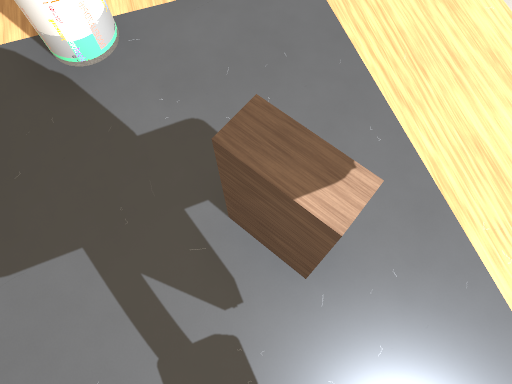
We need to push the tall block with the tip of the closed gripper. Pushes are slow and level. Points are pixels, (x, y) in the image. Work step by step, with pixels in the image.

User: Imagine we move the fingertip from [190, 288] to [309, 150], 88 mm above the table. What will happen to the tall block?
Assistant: Center of mass: [285, 203]
The push is 88 mm up, and the edge of the base is 14 mm past the center of mass.
Tipping takes table friction over about 0.2, and most tables have more.
Answer: It starts to tip over.
